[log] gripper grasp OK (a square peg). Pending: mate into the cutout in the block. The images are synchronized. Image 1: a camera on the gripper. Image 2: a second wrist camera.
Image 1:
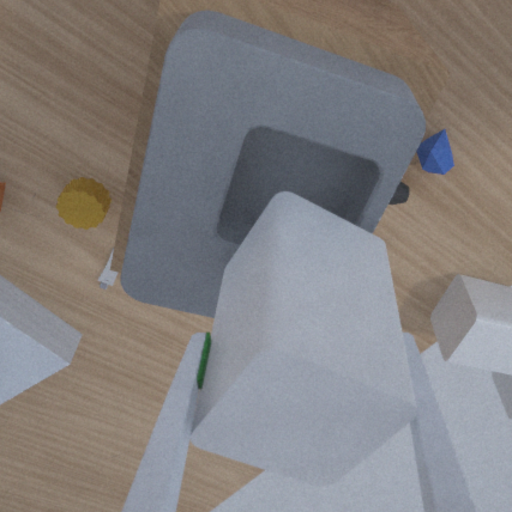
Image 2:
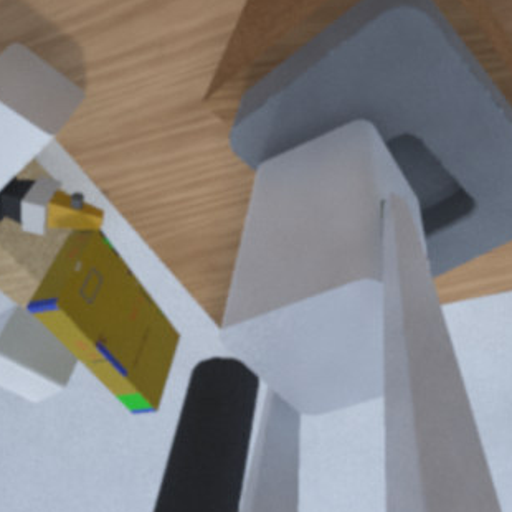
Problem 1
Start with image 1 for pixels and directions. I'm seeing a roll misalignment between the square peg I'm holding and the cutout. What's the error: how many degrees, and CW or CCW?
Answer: 12° CW
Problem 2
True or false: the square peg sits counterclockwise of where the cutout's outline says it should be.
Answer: False.
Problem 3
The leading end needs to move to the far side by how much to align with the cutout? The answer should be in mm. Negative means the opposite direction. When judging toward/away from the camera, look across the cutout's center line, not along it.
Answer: -20
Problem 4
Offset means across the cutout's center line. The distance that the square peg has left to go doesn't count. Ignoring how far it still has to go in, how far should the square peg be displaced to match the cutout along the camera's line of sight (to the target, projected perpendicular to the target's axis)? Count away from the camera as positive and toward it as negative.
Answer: -20 mm
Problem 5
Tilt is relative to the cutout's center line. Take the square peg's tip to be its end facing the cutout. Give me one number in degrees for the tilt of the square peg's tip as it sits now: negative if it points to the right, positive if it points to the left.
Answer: -3°
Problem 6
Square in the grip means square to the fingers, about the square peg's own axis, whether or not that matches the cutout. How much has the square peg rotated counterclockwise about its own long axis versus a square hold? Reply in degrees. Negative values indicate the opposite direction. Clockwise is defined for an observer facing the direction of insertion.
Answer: -32
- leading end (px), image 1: (303, 260)
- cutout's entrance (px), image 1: (295, 204)
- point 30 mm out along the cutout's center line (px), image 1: (298, 264)
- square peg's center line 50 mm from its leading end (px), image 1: (301, 383)
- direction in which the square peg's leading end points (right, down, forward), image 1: [0.00, -0.59, 0.81]
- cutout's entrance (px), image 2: (394, 202)
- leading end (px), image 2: (339, 188)
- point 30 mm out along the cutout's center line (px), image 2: (399, 270)
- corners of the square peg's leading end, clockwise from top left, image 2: (251, 167), (367, 114), (422, 208), (316, 249)
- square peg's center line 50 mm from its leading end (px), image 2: (337, 312)
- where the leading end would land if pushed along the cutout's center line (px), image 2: (339, 182)
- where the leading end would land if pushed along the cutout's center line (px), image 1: (303, 255)
